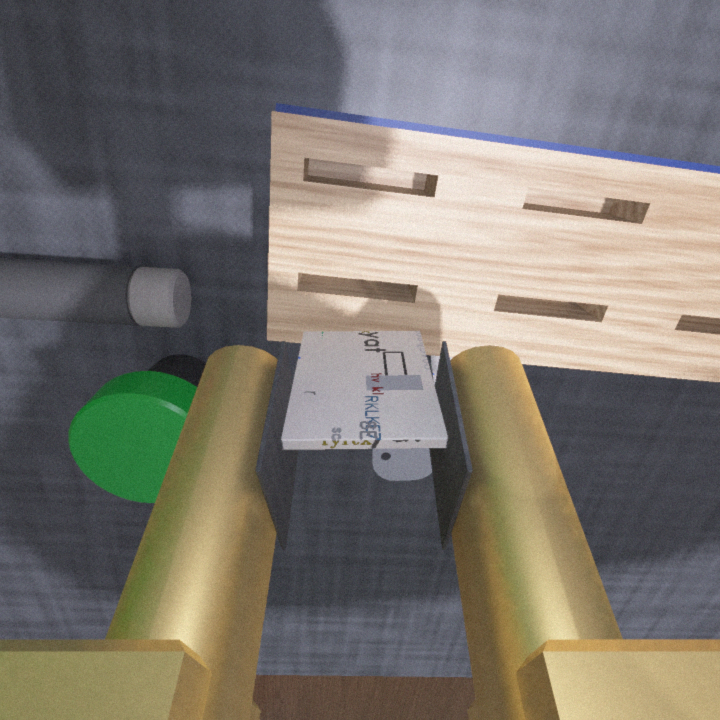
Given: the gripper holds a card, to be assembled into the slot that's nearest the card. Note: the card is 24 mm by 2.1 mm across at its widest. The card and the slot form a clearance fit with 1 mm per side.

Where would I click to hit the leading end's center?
(361, 335)
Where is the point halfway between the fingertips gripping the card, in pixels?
(363, 390)
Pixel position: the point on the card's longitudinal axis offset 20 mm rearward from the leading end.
(363, 393)
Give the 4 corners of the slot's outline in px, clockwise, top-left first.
(298, 272), (418, 285), (414, 303), (297, 290)
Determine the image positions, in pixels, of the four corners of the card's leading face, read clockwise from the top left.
(303, 331), (419, 330), (419, 339), (304, 339)
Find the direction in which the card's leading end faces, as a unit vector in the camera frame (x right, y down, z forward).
[-0.02, -0.53, 0.85]
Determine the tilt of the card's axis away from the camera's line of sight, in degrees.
29.7
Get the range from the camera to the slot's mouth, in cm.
9.4 cm
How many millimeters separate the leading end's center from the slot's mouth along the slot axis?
9 mm
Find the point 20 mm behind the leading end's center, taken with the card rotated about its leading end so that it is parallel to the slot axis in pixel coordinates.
(366, 385)
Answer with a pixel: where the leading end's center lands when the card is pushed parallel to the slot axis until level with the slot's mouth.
(360, 318)
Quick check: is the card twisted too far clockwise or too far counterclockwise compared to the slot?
counterclockwise
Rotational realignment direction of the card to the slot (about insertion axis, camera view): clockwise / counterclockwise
clockwise
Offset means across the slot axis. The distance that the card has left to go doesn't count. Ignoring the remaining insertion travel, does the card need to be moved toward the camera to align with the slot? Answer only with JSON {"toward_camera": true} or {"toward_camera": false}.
{"toward_camera": true}
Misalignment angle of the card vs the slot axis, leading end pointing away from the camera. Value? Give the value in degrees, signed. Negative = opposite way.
-4.5
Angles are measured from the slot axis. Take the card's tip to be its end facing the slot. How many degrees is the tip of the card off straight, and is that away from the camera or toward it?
4.5°, toward the camera
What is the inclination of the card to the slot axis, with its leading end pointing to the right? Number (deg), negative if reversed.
1.5
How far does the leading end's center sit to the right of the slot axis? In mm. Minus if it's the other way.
0
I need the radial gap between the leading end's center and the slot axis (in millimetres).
7
